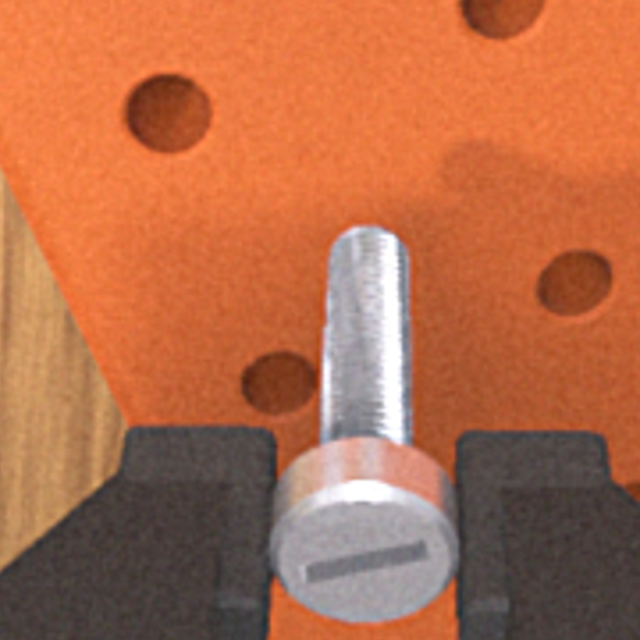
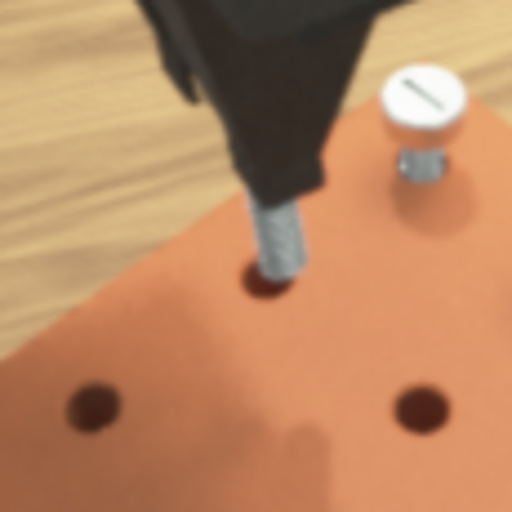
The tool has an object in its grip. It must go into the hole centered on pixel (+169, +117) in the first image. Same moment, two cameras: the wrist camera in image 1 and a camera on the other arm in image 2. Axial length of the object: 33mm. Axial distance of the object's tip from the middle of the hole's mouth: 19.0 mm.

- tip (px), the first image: [368, 257]
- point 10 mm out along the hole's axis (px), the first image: [178, 176]
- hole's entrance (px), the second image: [266, 276]
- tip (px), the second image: [285, 263]
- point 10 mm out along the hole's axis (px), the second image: [263, 226]
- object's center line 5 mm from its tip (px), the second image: [278, 232]
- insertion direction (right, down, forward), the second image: [-0.02, 0.74, 0.67]
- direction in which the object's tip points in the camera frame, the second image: [0.10, 0.82, 0.57]
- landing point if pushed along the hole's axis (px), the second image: [289, 360]
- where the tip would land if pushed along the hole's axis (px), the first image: [332, 141]

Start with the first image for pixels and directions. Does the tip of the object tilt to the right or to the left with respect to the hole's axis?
right

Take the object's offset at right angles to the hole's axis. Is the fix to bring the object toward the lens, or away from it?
Toward the lens, 5 mm.

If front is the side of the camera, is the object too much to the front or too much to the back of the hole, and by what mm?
Too much to the back, 5 mm.

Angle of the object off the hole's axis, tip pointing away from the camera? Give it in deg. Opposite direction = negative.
-1

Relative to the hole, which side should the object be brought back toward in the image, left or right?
Left

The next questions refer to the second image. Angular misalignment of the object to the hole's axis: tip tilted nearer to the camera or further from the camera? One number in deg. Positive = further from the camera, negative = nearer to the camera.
-8
